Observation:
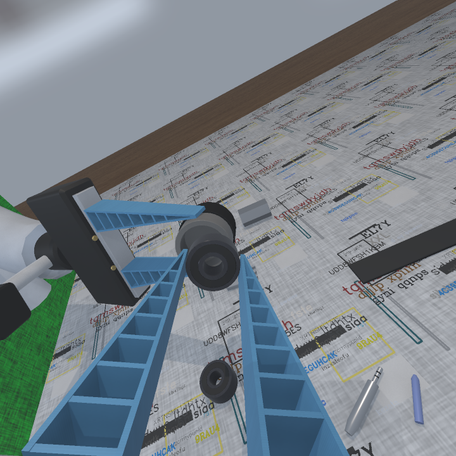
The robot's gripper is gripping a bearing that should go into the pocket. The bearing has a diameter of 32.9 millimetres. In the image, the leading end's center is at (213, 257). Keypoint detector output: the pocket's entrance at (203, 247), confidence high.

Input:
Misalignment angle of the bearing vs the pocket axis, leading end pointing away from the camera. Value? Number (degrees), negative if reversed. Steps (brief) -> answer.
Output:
If it were straight, the bearing would be seen about 29° from end-on
It's seen about 20° from end-on
Its back end leans 29 - 20 = 9° towards the camera, so its leading end points away from the camera
=> 9
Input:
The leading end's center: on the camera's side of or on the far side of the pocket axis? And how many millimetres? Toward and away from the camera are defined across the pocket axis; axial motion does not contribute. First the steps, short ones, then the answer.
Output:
Leading end at (213, 257), pocket at (203, 247)
Gap along the axis ≈ 15.3 mm
Pushed straight in, it lands at (215, 247)
Its miss has a component of 3.5 px towards the camera
Scale that way ≈ 1.26 px/mm
Offset = 3.5 / 1.26 = 2.8 mm
=> camera's side, 2.8 mm
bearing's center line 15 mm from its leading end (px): (213, 266)
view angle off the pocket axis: 27°
